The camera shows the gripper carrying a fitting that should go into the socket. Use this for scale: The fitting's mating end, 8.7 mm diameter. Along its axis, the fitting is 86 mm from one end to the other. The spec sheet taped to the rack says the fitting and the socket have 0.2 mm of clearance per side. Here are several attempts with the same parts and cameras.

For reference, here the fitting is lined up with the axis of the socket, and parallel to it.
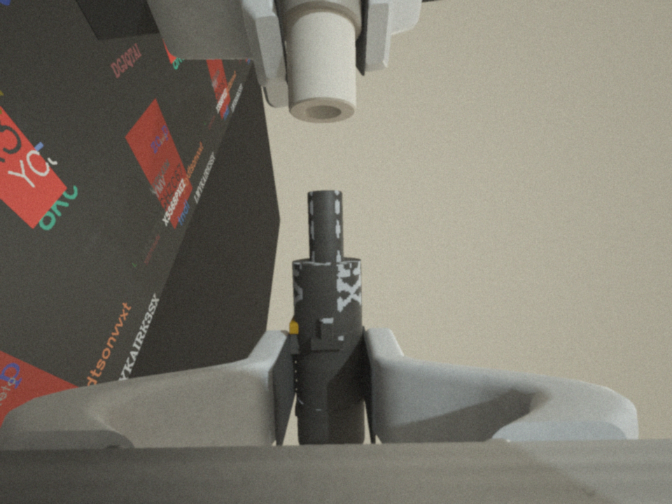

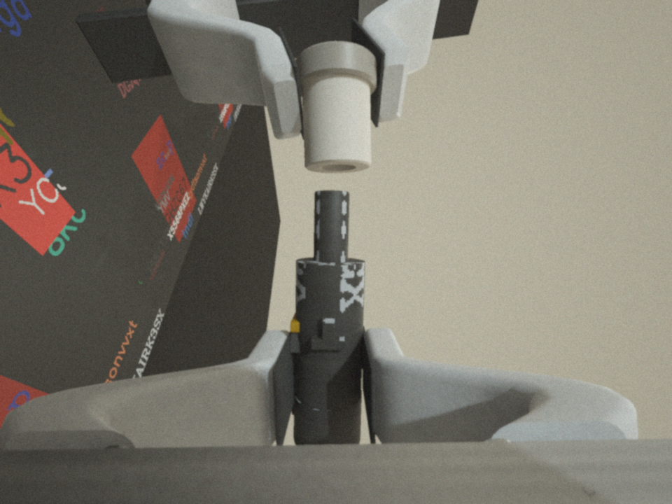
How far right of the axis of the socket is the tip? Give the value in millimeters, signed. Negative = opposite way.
-1.5
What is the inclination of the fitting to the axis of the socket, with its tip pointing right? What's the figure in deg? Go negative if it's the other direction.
2.7
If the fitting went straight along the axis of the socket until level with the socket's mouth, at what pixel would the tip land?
[331, 168]

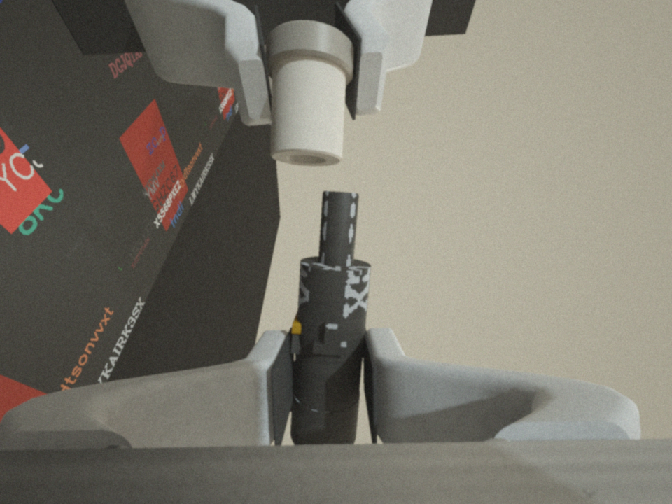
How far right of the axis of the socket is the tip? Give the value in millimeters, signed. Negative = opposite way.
8.2
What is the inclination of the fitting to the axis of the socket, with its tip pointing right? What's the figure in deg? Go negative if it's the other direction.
1.4
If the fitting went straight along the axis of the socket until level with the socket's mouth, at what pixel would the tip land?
[342, 162]
